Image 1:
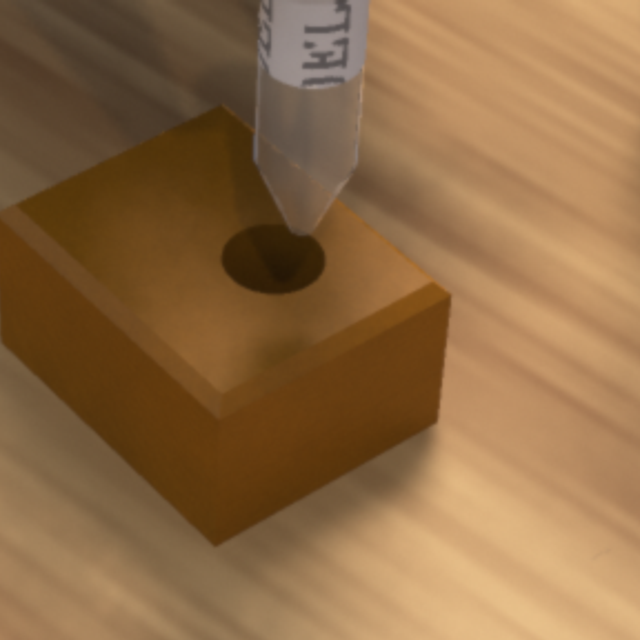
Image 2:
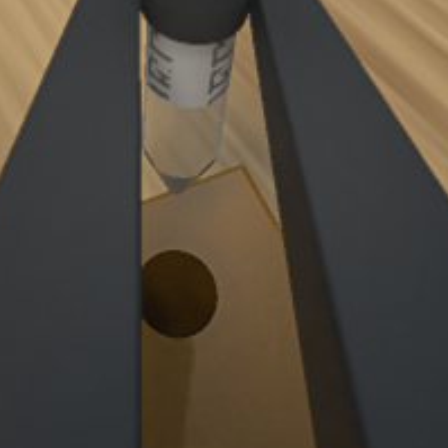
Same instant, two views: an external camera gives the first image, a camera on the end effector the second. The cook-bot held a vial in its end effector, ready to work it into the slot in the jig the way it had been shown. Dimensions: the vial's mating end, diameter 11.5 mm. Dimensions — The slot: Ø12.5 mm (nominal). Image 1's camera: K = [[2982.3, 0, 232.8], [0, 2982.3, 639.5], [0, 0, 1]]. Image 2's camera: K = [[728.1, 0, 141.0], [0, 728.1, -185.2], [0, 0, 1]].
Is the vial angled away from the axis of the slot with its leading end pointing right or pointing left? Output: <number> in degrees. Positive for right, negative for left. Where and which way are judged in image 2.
0
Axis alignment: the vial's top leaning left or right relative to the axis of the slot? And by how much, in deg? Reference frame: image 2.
0°
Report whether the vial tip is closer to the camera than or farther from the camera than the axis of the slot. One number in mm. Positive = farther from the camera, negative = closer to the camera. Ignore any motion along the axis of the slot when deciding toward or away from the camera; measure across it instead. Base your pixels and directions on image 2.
+8.6
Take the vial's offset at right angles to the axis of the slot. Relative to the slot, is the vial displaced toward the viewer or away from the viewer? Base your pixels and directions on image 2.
Away from the viewer
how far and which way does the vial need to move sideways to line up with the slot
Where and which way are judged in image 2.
1.5 mm right
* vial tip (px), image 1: (301, 227)
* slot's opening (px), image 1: (273, 258)
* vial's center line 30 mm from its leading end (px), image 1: (313, 13)
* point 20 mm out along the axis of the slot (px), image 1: (279, 127)
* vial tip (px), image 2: (176, 185)
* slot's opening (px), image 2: (176, 292)
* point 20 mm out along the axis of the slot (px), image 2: (184, 210)
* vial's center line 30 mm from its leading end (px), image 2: (189, 43)
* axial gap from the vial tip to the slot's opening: 12.4 mm
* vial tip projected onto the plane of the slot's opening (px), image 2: (171, 234)
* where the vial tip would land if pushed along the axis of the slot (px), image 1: (297, 307)
